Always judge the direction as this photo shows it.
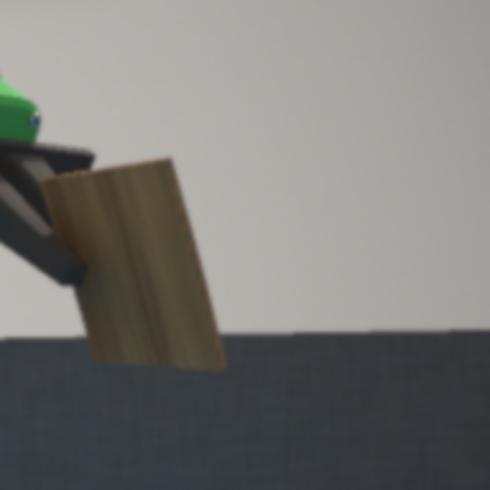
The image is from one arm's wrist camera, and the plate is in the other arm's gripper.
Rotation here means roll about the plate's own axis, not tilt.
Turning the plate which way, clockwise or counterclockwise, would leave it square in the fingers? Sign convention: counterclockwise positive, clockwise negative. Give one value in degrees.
-22
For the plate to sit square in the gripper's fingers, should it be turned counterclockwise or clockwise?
Clockwise
